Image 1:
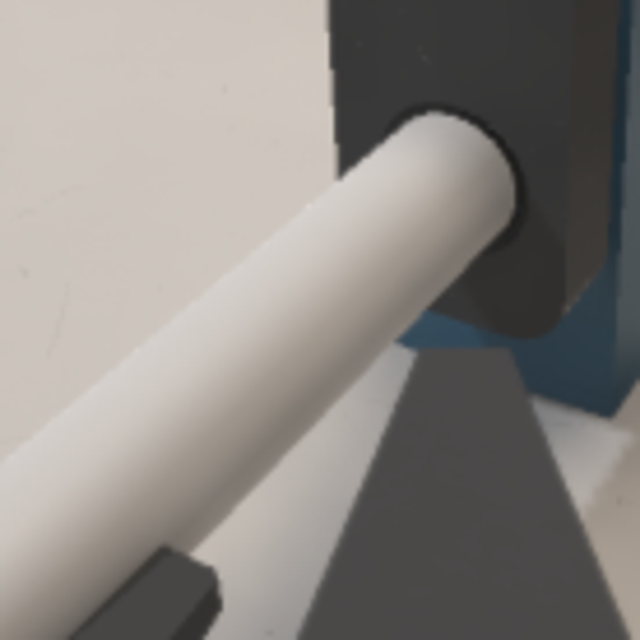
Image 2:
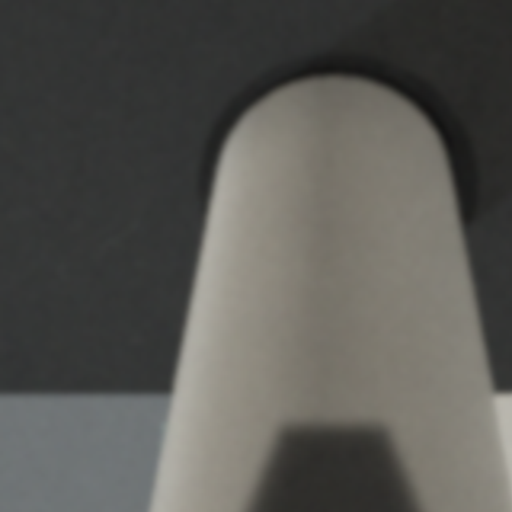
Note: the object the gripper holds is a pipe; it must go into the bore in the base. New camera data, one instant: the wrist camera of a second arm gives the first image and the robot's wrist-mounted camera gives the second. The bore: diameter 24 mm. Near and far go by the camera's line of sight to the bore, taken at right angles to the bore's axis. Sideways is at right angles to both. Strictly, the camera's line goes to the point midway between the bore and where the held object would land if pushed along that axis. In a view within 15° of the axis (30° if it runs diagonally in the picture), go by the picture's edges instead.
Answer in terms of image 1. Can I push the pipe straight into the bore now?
Yes. It's lined up and straight, so slide it straight in.
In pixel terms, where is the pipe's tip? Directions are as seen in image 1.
(452, 178)
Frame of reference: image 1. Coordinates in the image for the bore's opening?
(452, 180)
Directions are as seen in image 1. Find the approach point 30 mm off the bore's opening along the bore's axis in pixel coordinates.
(349, 276)
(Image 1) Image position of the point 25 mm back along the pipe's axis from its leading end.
(367, 257)
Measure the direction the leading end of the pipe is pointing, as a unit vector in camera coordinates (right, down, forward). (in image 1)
[0.49, -0.42, 0.76]
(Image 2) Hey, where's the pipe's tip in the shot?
(333, 188)
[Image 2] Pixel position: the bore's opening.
(338, 187)
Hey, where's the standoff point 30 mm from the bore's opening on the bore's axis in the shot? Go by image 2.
(339, 315)
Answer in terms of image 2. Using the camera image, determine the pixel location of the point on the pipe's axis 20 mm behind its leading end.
(333, 267)
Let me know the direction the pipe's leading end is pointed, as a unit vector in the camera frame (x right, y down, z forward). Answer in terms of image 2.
[0.00, -0.30, 0.95]
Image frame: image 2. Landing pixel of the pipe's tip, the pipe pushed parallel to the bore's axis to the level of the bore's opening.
(333, 187)
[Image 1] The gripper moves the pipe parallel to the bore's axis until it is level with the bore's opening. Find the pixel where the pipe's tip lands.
(452, 177)
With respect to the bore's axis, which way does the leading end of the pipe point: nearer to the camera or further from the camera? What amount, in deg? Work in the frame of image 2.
0°
